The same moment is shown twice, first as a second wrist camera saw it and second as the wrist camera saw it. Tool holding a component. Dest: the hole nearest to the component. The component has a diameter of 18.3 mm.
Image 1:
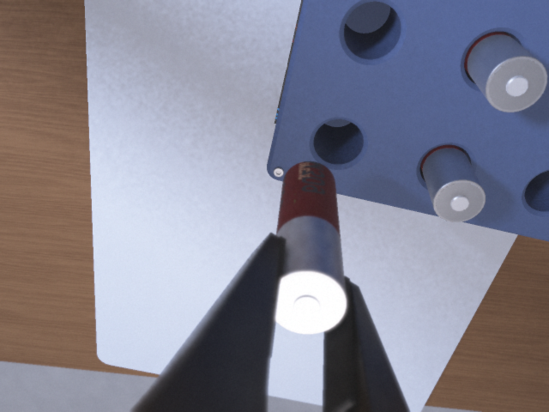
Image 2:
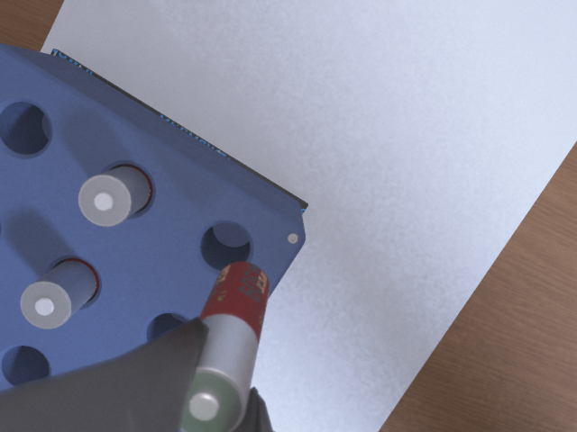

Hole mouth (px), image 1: [338, 144]
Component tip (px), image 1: [308, 185]
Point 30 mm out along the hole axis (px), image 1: [339, 181]
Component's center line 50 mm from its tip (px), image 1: [307, 267]
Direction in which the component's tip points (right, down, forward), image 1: [0.07, -0.46, 0.89]
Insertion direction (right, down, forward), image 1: [0.09, -0.54, 0.84]
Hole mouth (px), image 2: [224, 248]
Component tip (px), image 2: [242, 286]
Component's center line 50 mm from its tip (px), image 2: [216, 367]
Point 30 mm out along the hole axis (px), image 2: [215, 271]
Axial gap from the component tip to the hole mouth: 34.3 mm
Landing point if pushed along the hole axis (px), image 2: [249, 258]
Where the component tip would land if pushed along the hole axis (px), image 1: [312, 142]

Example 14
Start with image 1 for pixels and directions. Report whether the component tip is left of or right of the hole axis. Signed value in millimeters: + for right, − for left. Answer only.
-10.6

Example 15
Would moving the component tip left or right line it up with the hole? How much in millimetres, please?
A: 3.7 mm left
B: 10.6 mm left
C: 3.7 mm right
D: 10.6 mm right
D

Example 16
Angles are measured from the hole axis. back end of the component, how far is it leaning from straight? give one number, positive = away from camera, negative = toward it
-5°

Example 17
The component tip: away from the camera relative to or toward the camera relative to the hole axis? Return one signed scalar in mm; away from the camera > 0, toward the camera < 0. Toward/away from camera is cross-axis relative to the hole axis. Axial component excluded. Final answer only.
-0.8

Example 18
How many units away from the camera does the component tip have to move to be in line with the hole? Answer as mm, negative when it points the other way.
+0.8

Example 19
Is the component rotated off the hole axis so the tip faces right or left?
Left

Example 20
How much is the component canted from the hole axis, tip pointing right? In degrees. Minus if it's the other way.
-2

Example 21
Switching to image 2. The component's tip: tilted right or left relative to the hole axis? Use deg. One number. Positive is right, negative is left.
+2

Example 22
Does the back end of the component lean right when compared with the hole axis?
No
